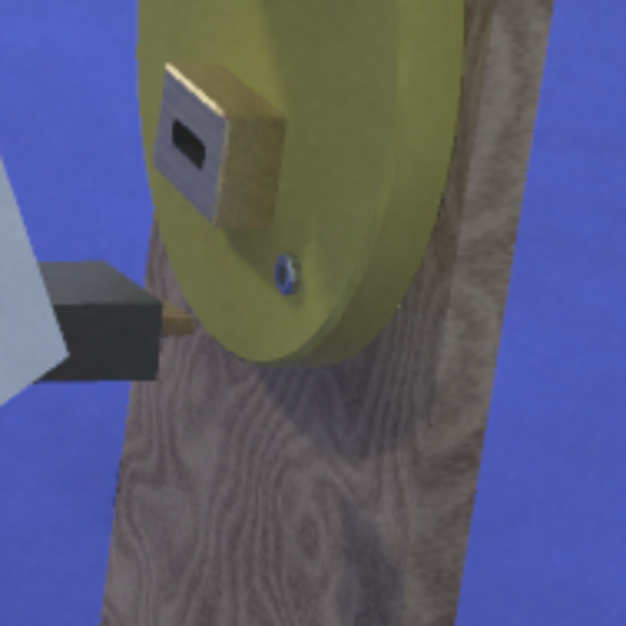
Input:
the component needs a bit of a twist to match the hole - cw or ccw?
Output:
cw
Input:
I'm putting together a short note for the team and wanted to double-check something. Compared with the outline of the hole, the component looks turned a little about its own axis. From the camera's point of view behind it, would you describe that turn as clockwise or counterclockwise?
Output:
Counterclockwise
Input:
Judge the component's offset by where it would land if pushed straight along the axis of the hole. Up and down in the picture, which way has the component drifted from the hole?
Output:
Down
